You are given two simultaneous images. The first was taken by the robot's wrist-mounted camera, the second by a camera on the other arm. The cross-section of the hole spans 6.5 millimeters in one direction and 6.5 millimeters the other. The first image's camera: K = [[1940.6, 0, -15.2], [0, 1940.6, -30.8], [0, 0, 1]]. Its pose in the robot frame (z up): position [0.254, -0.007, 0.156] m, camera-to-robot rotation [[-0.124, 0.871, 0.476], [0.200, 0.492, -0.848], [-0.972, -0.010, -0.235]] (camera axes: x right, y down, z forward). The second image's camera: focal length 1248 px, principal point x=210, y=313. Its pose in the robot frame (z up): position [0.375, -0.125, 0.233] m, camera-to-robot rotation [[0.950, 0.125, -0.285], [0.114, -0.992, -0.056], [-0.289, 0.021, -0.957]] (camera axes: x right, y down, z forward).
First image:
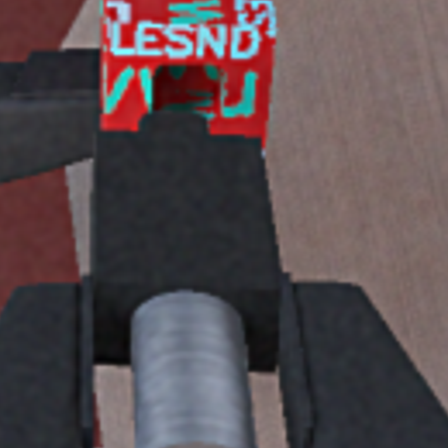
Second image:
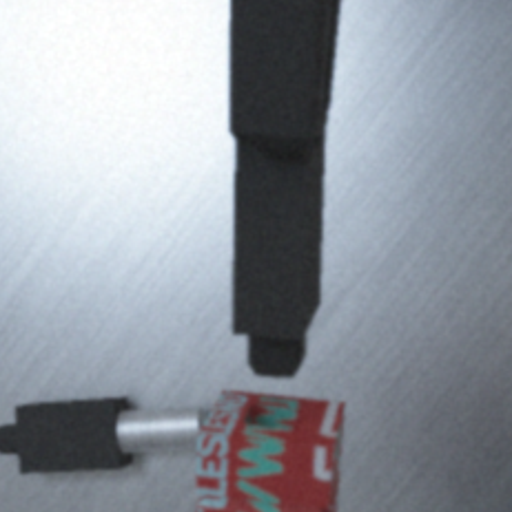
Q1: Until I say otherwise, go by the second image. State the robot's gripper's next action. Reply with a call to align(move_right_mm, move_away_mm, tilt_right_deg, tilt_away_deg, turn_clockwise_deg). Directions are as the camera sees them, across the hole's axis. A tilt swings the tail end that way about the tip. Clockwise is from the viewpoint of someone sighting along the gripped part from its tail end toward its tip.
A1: align(0.1, 1.7, 2, 0, -1)
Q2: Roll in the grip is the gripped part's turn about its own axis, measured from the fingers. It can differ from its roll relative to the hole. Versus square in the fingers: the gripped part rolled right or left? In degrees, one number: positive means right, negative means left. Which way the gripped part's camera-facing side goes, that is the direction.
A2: -3.8
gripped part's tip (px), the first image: x=171, y=133
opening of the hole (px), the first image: x=188, y=95
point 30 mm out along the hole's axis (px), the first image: x=207, y=308
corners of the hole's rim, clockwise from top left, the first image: x=153, y=62, x=227, y=65, x=222, y=127, x=149, y=125
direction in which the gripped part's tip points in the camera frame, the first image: [0.05, -0.45, 0.89]
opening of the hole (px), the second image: x=274, y=417
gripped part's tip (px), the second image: x=276, y=371
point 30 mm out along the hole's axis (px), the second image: x=290, y=150
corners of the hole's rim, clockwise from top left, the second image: x=251, y=404, x=307, y=410, x=299, y=430, x=241, y=424
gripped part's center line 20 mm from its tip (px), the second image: x=281, y=190
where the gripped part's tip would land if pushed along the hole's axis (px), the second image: x=273, y=422
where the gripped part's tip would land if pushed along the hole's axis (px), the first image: x=168, y=95
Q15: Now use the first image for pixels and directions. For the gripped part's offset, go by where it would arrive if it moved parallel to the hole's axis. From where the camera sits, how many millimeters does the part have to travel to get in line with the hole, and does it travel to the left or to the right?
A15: 1.7 mm, to the right
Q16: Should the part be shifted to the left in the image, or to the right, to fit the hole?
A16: It should be shifted to the right.
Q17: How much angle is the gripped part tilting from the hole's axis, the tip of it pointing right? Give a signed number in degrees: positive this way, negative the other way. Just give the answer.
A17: -0.1
